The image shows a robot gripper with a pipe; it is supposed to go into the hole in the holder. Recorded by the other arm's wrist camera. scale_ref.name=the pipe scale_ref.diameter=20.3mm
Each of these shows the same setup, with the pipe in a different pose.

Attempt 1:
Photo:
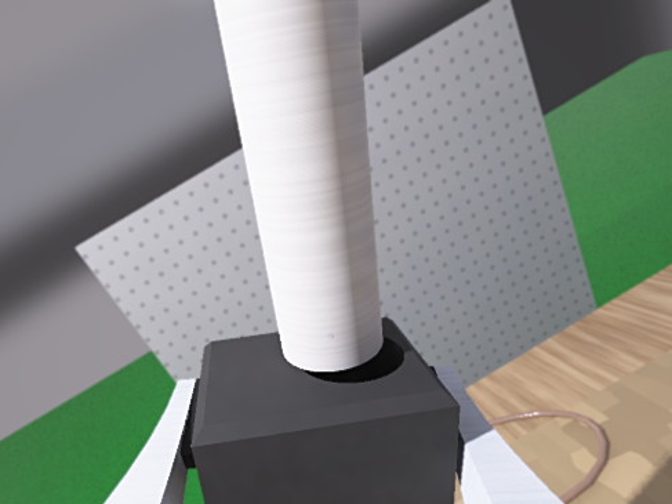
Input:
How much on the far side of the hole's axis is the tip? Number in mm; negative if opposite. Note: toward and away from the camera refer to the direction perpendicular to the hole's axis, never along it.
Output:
3.3
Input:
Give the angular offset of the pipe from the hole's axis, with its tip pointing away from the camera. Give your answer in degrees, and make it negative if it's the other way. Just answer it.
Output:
4
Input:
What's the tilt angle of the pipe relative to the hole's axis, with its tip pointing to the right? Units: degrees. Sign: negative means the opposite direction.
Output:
3
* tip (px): (332, 342)

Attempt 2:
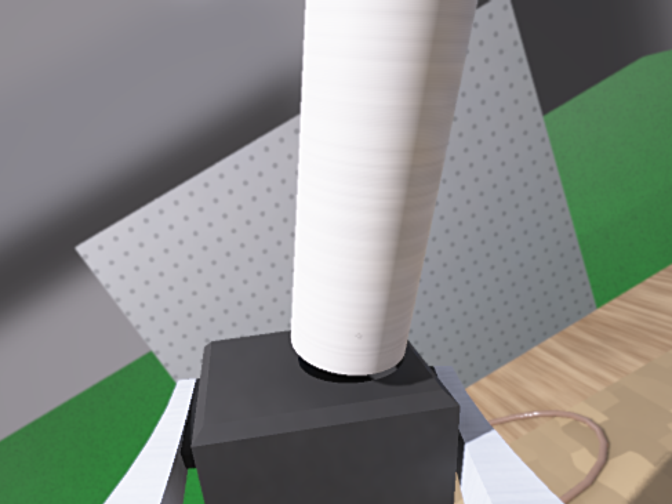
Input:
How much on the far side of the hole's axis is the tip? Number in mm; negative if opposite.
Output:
-6.7
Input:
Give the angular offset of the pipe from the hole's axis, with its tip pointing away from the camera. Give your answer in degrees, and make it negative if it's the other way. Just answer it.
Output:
7
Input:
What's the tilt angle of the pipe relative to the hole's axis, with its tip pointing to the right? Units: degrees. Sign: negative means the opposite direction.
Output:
-9
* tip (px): (348, 339)
